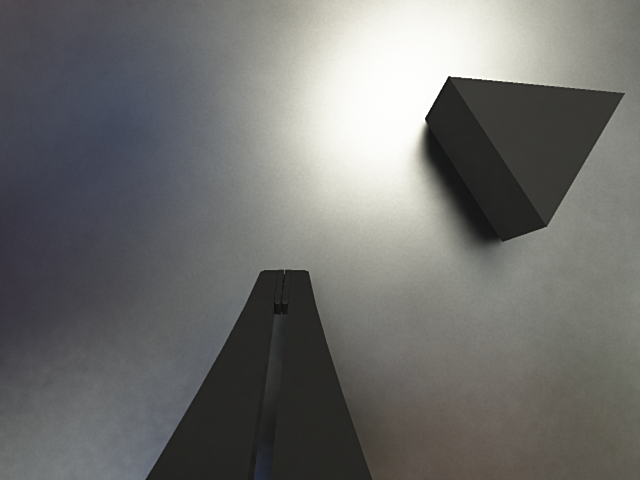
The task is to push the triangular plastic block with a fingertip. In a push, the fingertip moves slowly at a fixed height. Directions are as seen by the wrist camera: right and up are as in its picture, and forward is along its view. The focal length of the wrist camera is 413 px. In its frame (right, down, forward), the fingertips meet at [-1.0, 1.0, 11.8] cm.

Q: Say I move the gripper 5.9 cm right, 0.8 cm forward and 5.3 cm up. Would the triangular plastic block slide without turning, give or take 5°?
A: No.

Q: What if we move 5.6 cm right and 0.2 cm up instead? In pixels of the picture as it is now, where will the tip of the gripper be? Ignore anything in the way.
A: [480, 267]

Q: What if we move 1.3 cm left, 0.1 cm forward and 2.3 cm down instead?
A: [241, 353]

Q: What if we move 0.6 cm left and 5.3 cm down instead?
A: [265, 461]

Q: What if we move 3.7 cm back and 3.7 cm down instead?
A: [269, 476]
